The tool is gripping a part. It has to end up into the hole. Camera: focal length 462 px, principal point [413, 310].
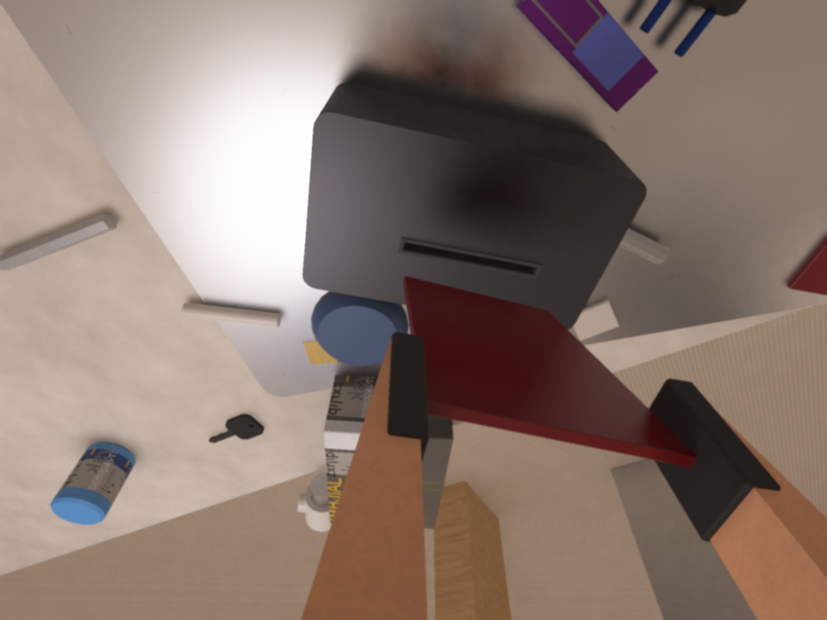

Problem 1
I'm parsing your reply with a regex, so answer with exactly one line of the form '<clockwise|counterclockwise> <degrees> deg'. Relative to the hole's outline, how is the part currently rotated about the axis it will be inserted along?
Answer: clockwise 3.5 deg
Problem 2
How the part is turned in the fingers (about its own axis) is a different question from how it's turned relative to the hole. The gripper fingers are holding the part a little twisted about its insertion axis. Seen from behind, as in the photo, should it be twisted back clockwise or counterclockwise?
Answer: Counterclockwise
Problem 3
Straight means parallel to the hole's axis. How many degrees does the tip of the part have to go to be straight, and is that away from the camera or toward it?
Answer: 18.0°, toward the camera
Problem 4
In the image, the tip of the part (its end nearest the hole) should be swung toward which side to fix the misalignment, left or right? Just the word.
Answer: right
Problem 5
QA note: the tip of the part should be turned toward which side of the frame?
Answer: Right
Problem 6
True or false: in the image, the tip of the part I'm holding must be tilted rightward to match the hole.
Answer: True
